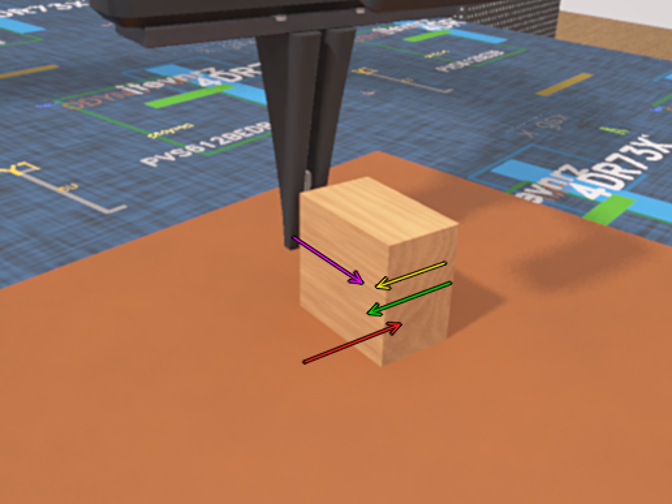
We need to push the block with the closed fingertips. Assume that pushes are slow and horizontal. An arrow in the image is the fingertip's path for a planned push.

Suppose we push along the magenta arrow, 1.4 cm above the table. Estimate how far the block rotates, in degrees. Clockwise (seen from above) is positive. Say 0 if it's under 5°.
0
